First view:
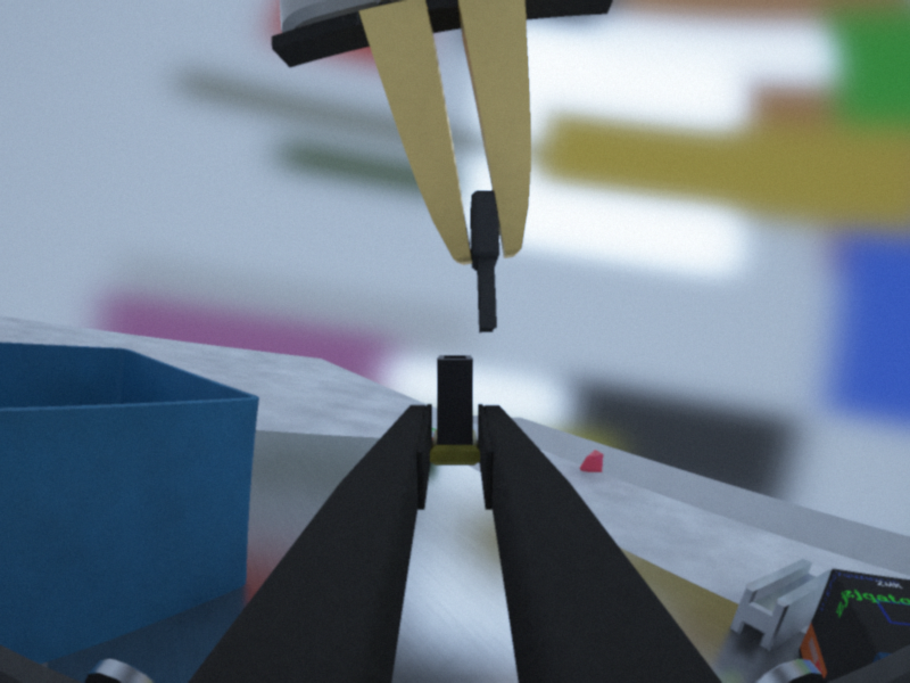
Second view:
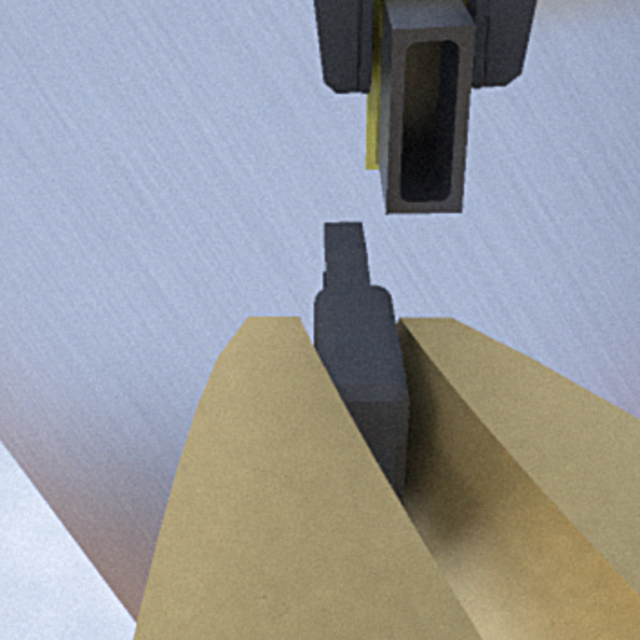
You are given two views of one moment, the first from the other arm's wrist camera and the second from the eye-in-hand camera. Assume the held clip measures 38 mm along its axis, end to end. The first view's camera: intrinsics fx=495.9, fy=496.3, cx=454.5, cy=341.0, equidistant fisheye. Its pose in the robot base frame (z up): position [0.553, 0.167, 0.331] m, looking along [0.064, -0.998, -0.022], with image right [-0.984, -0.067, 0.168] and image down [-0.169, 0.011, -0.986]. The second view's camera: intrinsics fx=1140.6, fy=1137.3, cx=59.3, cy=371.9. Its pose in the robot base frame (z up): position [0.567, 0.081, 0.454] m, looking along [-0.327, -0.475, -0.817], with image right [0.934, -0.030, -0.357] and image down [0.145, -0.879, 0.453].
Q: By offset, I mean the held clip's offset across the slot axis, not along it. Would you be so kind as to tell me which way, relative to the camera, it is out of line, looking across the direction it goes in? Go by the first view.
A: Away from the camera
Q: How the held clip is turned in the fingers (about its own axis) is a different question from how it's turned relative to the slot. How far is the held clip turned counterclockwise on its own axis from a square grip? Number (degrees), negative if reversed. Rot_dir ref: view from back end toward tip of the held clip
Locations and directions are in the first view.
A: 5
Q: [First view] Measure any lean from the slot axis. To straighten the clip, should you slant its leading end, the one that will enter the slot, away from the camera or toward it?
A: away
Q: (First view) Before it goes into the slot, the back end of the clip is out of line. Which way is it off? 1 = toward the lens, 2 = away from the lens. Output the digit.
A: 2
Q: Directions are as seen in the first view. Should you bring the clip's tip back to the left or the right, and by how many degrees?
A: The left, 2°
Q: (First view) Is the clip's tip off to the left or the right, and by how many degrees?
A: The right, 2°
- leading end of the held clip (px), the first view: [487, 330]
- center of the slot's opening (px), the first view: [454, 356]
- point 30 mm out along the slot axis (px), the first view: [454, 237]
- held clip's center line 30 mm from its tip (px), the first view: [483, 227]
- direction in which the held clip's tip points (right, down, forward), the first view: [0.03, 1.00, -0.07]
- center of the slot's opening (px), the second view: [428, 124]
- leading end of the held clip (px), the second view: [341, 282]
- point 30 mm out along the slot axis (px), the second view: [457, 218]
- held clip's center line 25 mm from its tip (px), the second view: [353, 405]
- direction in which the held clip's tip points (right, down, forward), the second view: [0.16, -0.54, 0.83]
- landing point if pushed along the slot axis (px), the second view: [340, 259]
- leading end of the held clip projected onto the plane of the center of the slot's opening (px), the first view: [487, 354]
